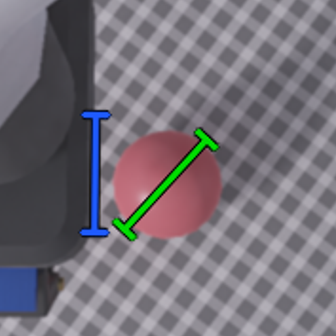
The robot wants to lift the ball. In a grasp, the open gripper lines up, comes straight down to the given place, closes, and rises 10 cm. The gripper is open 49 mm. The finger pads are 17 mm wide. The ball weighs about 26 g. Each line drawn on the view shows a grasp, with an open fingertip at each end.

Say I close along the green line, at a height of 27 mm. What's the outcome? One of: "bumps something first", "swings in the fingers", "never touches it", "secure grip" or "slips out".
secure grip
